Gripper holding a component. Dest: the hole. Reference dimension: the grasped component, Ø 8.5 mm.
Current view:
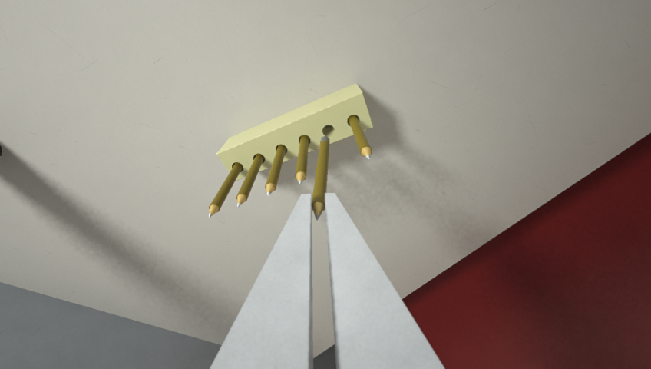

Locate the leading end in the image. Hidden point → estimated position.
(325, 140)
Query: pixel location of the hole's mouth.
(328, 130)
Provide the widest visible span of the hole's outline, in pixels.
12 px
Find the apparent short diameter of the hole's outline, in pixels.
12 px
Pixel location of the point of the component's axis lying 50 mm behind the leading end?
(322, 167)
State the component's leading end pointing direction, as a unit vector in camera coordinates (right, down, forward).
[0.04, -0.56, 0.83]
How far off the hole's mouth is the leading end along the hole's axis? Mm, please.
Unclear at this size: roughly 4 to 29 mm. A closer look would settle it.
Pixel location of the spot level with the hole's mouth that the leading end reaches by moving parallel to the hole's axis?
(324, 132)
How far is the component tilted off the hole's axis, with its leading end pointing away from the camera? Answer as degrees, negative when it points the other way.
-1
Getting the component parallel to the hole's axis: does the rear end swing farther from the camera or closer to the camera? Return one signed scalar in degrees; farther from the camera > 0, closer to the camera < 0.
-1
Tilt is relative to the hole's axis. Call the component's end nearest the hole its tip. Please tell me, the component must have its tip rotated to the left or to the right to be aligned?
To the left.
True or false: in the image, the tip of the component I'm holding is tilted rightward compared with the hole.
True
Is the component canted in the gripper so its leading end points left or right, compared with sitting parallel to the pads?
Right
